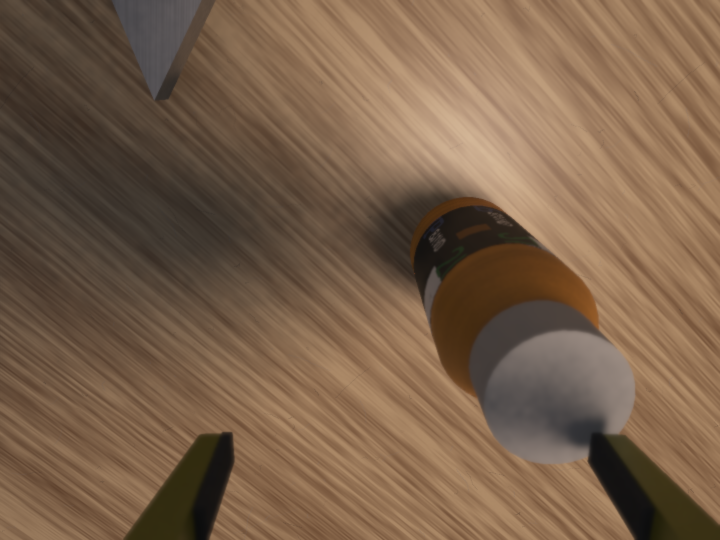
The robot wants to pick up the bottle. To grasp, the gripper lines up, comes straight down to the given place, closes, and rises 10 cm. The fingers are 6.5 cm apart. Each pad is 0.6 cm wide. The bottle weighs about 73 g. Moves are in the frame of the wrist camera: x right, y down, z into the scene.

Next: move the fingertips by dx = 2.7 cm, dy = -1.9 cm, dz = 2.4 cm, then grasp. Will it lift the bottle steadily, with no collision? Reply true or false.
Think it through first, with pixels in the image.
Open fingertips: [377, 329] and [667, 330]
Their height above the table: 7.7 cm
Way in: clear.
The fingers overlap it by 2.5 cm from their tips.
Width at the pads: 3.2 cm
Once gripped, the pads press on it about 20° from head-on.
Weight: about 73 g
Center of mass: [493, 296], 0.3 cm horizontally from the middle of where it's gripped
The pads can hold that.
Answer: true
